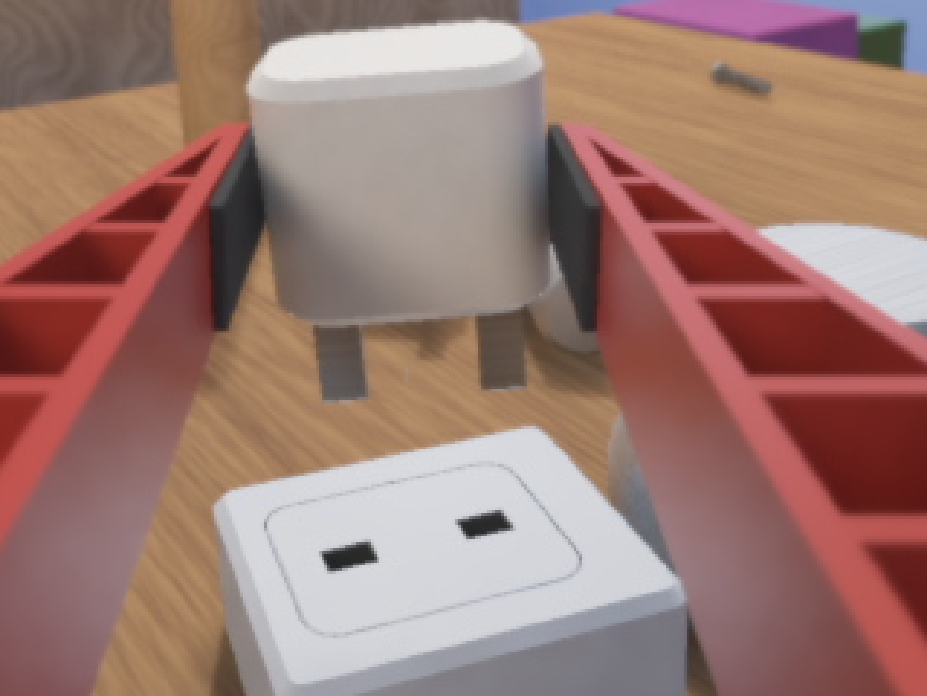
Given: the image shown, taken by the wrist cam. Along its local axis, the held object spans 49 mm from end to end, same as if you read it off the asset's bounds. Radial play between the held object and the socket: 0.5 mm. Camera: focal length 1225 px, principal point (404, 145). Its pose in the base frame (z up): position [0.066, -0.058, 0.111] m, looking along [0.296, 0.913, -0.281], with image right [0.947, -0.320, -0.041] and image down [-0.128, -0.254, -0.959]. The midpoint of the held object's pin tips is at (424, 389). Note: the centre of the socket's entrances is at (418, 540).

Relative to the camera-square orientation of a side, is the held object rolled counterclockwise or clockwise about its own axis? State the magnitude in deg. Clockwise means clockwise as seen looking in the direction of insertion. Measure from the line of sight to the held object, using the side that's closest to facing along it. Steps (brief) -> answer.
Across its bottom, its midline runs from (323, 397) to (525, 381)
Square to the camera, that would run from (322, 399) to (525, 380)
So it's rolled about 2° clockwise
=> 2° clockwise

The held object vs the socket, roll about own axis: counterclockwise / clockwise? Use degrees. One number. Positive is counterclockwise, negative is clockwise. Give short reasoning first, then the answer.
Across its bottom, its midline runs from (323, 397) to (525, 381)
Matched to the socket, that would run from (326, 415) to (517, 365)
So it's rolled about 19° clockwise
=> -19

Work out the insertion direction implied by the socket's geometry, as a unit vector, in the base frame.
[0.00, 0.00, -1.00]

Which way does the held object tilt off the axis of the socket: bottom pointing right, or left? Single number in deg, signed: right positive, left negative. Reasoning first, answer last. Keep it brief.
Bottom at (424, 389)
30 mm back along its center line: (405, 191)
If it were straight, that would be at (415, 184)
The difference has a component of 10.2 px left
At about 7.6 px/mm, that's 10.2 / 7.6 = 1.3 mm
Its top leans asin(1.3 / 30) = 2° that way, so its bottom points right
=> +2

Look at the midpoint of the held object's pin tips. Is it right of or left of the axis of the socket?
Right

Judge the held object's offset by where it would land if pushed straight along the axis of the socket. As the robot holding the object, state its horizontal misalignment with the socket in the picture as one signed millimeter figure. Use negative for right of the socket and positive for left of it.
-1.8 mm

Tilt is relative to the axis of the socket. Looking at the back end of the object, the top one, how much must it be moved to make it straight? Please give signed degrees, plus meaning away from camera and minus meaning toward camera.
+4°

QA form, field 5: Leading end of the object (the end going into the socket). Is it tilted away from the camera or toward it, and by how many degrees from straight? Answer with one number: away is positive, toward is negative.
4°

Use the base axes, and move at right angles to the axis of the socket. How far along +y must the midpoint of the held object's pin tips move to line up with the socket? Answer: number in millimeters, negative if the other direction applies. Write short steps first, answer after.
Move right ≈ -1.8 mm, along [0.95, -0.31, 0.00]
Move farther from the camera ≈ 9.3 mm, along [0.31, 0.95, 0.00]
y: -1.8 × -0.31 + 9.3 × 0.95 = 9.4 mm
=> +9.4

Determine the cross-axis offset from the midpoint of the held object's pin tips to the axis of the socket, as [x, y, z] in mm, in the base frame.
[1.2, 9.4, 0.0]

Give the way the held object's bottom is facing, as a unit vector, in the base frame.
[0.06, 0.05, -1.00]

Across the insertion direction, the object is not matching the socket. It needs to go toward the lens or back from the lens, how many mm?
Back from the lens, 9.3 mm.

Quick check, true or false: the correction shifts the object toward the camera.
False

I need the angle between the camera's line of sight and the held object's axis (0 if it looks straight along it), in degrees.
58

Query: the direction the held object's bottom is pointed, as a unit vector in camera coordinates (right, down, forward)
[0.09, 0.93, 0.35]

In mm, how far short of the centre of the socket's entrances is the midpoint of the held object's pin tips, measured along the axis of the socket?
30.4 mm

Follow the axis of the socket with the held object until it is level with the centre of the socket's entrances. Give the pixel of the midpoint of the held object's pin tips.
(431, 577)
